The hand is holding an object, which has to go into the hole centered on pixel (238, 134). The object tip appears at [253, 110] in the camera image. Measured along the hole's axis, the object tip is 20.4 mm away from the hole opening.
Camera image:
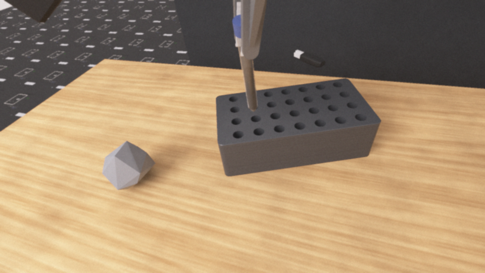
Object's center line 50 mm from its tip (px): [248, 73]

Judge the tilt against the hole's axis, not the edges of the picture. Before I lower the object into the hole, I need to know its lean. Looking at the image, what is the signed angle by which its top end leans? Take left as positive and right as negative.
2.5°
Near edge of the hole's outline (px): [238, 138]

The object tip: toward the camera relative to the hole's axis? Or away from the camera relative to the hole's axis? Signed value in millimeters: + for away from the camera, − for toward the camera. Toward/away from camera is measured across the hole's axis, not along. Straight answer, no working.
7.7

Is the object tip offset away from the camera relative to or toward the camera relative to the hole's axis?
Away

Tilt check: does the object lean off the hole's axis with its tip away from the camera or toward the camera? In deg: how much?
Away, 18.7°

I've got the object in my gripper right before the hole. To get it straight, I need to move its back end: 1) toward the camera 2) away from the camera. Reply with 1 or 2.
2
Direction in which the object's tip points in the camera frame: [0.10, 0.46, 0.88]
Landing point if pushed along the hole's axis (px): [255, 127]
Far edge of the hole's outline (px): [237, 130]
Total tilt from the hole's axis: 18.9°
